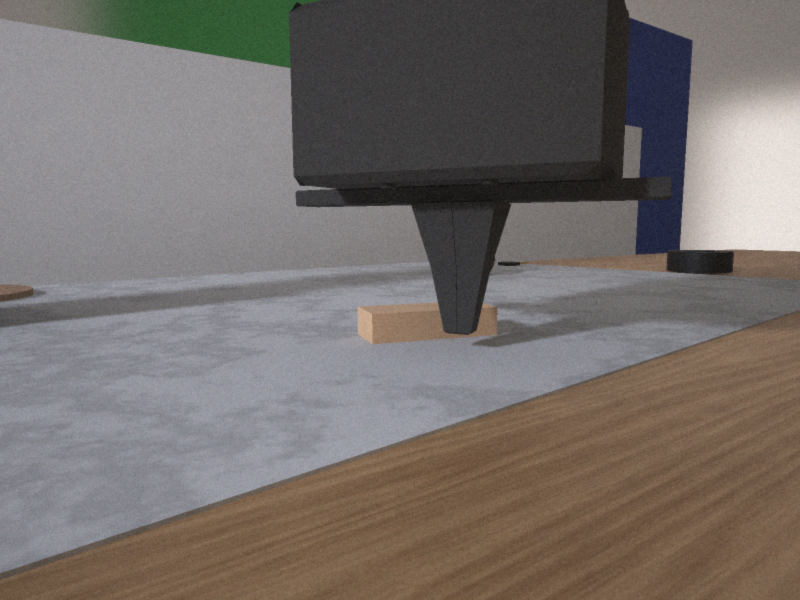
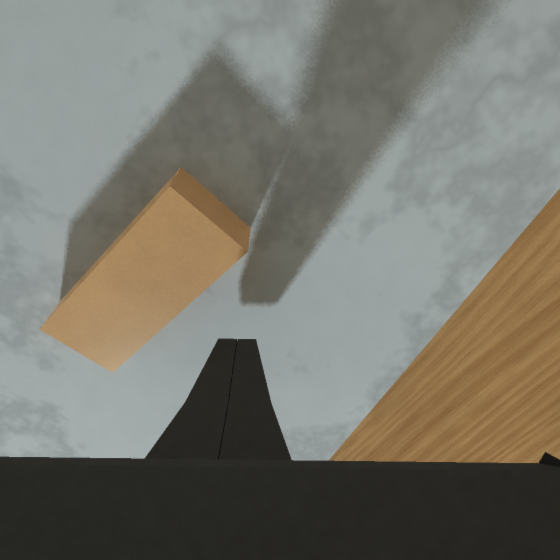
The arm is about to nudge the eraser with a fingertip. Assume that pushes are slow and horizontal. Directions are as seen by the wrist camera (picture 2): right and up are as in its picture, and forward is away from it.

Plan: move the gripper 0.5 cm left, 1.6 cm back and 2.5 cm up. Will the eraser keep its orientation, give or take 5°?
No.

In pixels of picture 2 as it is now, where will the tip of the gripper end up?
(209, 251)

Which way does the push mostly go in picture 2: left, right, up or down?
up

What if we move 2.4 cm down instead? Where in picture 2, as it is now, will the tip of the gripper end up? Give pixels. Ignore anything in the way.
(237, 435)
